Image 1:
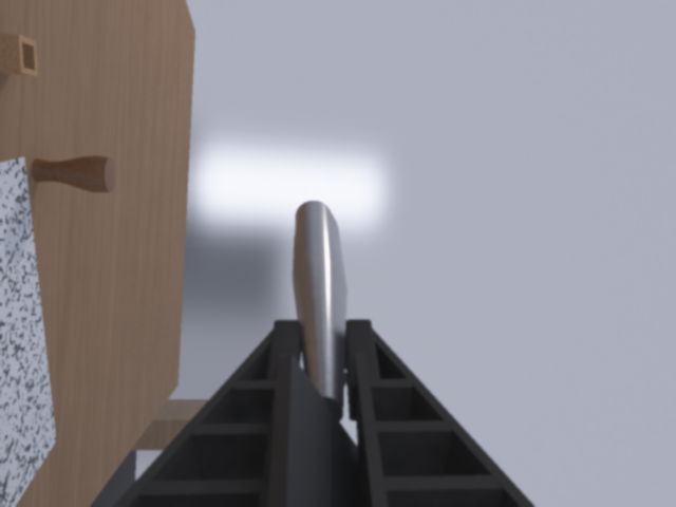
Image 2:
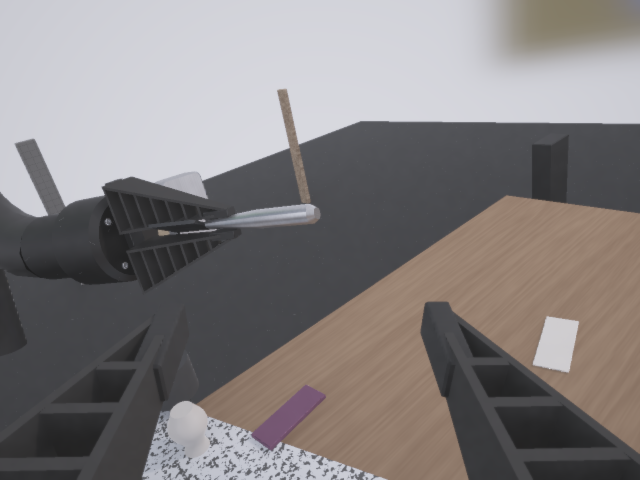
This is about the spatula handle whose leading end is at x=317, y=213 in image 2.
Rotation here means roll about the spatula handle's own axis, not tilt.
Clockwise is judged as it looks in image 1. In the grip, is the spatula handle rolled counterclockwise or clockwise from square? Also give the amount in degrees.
counterclockwise, 27°

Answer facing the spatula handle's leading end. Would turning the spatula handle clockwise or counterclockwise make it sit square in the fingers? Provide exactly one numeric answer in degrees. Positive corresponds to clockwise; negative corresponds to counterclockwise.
-27

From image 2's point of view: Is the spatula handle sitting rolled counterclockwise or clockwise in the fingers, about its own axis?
clockwise
